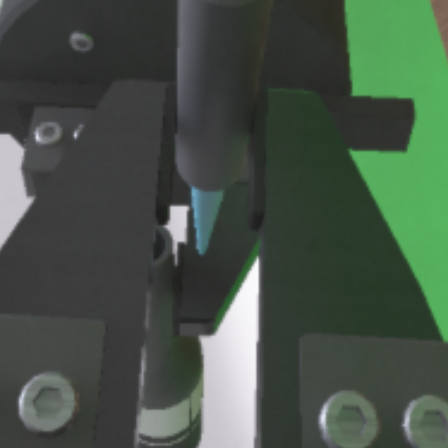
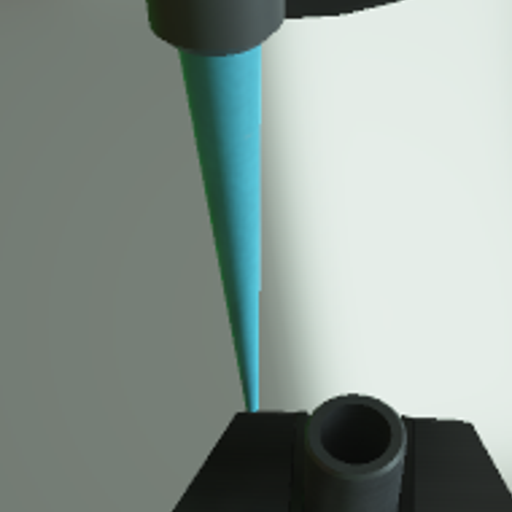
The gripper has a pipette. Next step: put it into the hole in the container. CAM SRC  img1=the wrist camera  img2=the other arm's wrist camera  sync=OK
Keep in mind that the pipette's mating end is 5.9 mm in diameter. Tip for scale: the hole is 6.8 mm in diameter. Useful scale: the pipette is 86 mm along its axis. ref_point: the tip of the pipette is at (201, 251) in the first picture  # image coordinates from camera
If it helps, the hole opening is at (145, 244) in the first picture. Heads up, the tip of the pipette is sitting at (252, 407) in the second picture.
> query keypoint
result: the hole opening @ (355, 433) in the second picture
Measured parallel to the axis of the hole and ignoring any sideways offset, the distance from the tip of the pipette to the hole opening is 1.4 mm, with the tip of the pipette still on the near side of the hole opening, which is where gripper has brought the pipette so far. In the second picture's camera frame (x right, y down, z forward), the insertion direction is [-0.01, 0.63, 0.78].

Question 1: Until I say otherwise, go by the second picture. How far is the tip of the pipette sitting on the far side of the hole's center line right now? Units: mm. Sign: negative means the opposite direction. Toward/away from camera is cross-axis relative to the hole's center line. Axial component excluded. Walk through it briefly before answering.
The second picture: leading end at (252, 407), hole at (355, 433)
The first picture: leading end at (201, 251), hole at (145, 244)
Let g be the gap along the axis, d the offset away from the second picture's camera, and s the offset to the right in the second picture
s ≈ -9.7 mm
In the second picture it looks 1.7 mm out along the axis: 0.55 g + 0.83 d + 0.08 s = 1.7
In the first picture it looks -2.2 mm out along the axis: 0.44 g - 0.89 d + 0.11 s = -2.2
Solving: g = 1.5 mm, d = 2.0 mm
So: 2.0

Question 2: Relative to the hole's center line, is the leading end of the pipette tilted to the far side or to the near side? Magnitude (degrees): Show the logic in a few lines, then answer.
If it were straight, the pipette would be seen about 35° from end-on
It's seen about 42° from end-on
Its back end leans 42 - 35 = 7° to the far side, so its leading end points to the near side
So: 7° to the near side

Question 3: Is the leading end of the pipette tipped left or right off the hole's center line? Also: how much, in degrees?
1° right

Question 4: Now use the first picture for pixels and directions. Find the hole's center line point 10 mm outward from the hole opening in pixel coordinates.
(143, 217)

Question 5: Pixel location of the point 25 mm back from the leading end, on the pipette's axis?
(206, 198)

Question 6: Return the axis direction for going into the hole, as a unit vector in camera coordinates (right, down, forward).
[-0.01, 0.64, 0.77]

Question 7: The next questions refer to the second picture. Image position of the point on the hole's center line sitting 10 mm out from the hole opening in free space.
(359, 370)

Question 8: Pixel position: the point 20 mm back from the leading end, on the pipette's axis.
(237, 241)

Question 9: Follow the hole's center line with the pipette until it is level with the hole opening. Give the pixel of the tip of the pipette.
(252, 416)

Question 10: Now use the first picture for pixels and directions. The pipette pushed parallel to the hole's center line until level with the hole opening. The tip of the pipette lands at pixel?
(201, 254)

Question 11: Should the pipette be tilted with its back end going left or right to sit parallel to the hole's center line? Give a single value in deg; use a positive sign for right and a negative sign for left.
-1
